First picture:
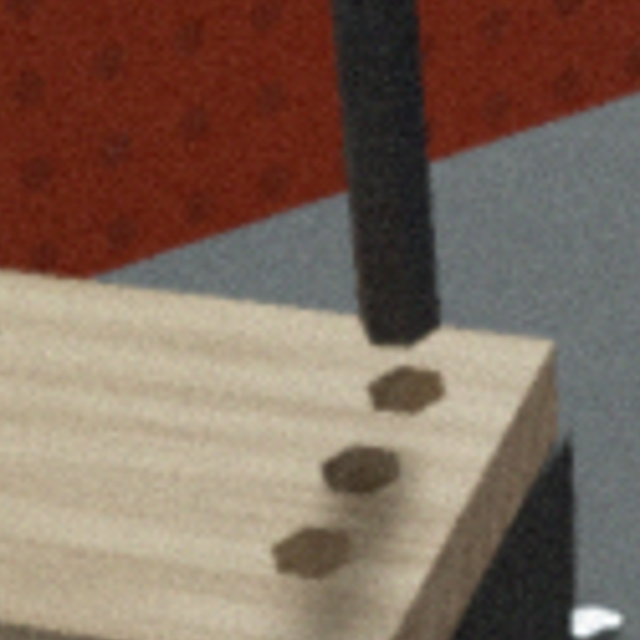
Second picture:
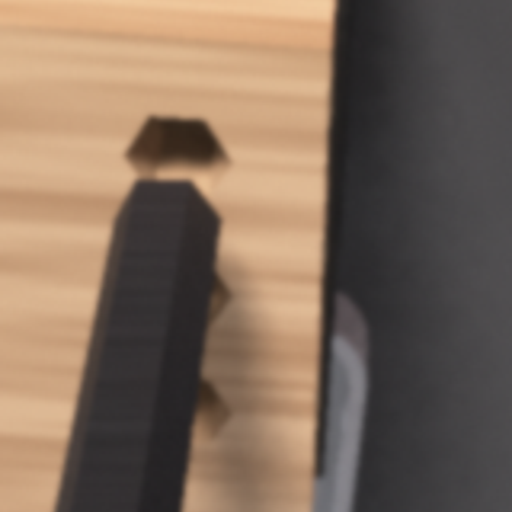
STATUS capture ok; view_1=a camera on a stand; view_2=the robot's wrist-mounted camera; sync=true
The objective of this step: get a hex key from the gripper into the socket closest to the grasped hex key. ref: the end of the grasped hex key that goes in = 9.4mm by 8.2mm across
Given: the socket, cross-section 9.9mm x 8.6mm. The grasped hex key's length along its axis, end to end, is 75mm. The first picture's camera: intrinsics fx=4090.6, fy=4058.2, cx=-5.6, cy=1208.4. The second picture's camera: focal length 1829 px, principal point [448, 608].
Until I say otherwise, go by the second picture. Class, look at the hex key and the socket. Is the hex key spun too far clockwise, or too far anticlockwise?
anticlockwise

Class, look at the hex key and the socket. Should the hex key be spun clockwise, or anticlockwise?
clockwise

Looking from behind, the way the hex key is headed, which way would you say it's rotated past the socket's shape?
Counterclockwise.
